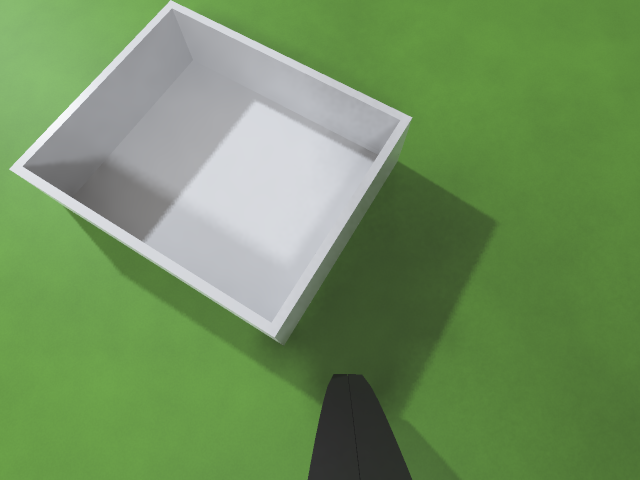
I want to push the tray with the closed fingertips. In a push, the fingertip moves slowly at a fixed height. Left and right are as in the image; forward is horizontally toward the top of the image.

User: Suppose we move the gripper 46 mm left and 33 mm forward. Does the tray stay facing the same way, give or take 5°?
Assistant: No

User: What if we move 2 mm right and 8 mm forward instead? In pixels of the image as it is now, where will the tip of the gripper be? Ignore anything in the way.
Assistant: (351, 369)

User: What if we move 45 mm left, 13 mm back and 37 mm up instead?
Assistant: (216, 437)
